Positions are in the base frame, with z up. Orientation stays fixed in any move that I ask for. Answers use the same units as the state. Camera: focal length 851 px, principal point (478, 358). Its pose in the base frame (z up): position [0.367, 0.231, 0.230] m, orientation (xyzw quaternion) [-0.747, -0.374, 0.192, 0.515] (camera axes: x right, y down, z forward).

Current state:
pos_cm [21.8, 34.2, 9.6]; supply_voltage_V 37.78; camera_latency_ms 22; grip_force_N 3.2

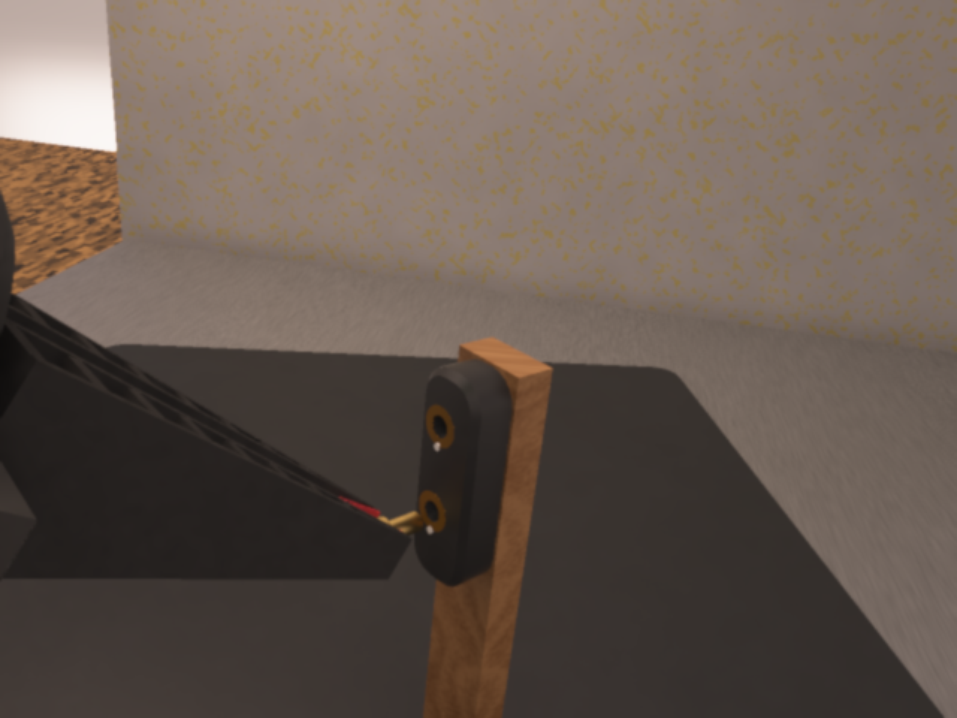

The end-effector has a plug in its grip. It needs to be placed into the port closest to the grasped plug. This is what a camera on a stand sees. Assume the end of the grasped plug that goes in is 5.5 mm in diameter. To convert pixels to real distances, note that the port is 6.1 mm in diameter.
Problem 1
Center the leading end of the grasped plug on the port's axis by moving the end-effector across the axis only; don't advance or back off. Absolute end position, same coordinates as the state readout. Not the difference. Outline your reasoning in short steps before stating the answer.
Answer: Now at [21.8, 34.2, 9.6]
Move by [0.4, 0.0, 0.5]
x: 21.8 + 0.4 = 22.2
y: 34.2 + 0.0 = 34.2
z: 9.6 + 0.5 = 10.1
Answer: [22.2, 34.2, 10.1]

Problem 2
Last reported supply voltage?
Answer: 37.78 V

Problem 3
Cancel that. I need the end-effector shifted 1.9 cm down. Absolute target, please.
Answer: [21.8, 34.2, 7.7]
